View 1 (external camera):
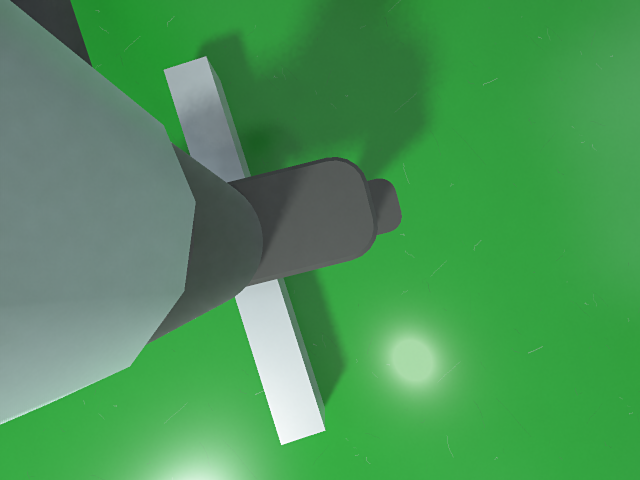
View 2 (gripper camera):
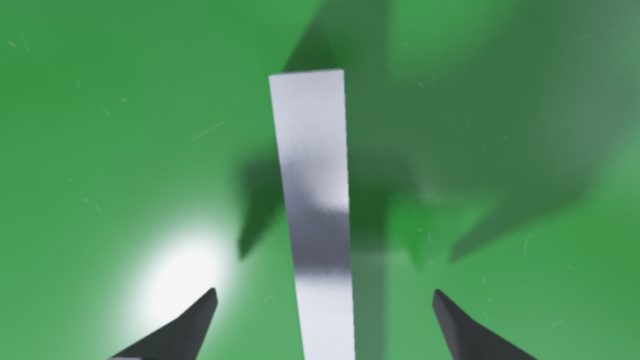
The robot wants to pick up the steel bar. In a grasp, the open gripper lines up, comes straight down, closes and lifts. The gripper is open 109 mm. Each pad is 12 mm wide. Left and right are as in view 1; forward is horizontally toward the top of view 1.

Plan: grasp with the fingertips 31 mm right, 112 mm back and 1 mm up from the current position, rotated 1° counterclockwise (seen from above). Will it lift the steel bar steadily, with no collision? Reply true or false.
false
